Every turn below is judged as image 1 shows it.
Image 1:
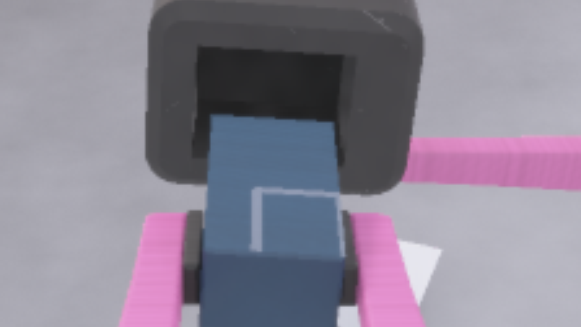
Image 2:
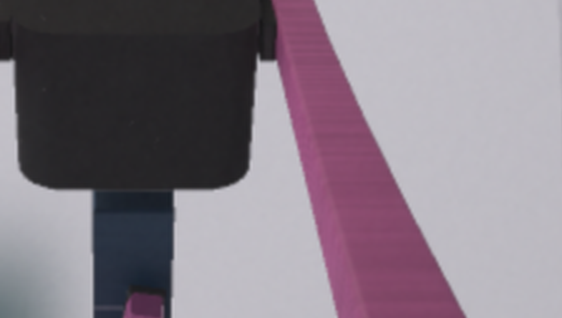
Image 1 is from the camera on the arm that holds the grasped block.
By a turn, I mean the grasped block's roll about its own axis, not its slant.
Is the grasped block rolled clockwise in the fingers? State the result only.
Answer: Yes
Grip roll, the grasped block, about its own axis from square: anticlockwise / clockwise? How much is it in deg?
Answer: Clockwise, 4 degrees
